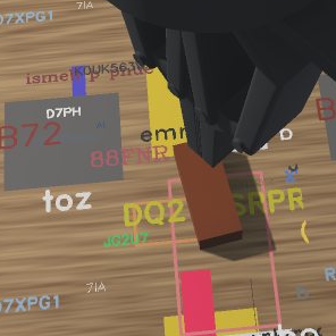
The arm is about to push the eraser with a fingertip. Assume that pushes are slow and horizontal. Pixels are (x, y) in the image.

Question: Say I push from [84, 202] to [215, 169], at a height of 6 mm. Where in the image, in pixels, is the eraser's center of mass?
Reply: [207, 191]

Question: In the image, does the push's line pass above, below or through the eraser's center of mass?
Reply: Above it

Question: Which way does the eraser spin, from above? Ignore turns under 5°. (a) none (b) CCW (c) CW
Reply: c
